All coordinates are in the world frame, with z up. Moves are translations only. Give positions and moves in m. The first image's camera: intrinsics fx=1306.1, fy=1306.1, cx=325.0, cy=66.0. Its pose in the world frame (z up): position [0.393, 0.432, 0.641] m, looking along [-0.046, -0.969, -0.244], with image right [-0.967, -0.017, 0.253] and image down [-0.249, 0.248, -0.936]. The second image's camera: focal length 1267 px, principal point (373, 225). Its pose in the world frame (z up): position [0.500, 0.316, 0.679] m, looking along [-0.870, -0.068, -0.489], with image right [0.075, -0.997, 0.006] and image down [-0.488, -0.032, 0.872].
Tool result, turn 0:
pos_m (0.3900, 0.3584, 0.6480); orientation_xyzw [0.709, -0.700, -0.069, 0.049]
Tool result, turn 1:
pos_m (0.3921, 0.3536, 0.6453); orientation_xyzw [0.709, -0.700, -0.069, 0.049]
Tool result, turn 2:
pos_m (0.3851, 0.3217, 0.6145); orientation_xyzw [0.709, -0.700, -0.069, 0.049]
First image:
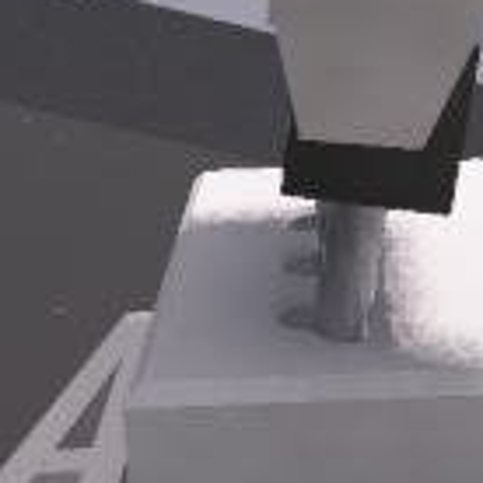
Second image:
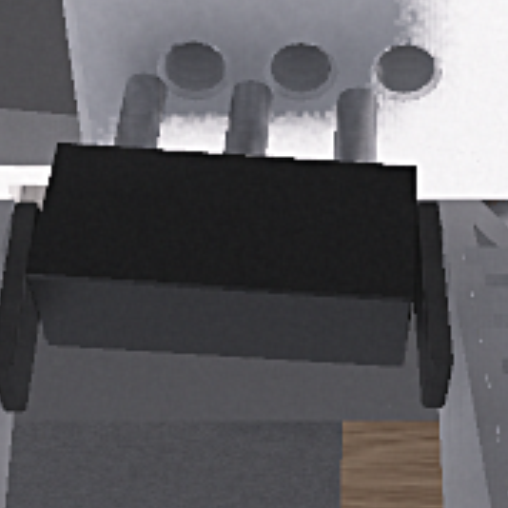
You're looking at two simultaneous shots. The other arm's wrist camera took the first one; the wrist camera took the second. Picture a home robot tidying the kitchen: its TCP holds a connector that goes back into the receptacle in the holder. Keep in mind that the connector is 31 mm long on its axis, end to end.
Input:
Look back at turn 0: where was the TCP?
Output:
(0.3900, 0.3584, 0.6480)

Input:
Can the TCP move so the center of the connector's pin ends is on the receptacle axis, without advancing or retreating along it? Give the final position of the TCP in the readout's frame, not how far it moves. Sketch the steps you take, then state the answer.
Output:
Now at (0.3851, 0.3217, 0.6145)
Move by (0.0020, -0.0054, -0.0008)
x: 0.3851 + 0.0020 = 0.3871
y: 0.3217 - 0.0054 = 0.3163
z: 0.6145 - 0.0008 = 0.6137
Answer: (0.3871, 0.3163, 0.6137)
